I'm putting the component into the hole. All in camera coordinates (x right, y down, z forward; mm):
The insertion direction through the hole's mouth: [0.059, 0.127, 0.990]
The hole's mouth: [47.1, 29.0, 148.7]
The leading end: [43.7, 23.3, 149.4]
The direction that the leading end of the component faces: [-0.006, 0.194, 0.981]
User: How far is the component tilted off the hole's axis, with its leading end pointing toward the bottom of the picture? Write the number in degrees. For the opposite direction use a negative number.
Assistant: 4
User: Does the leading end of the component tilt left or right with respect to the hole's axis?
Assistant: Left
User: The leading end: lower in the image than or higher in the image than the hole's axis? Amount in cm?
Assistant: Higher, 0.58 cm
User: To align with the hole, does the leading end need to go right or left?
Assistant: Right
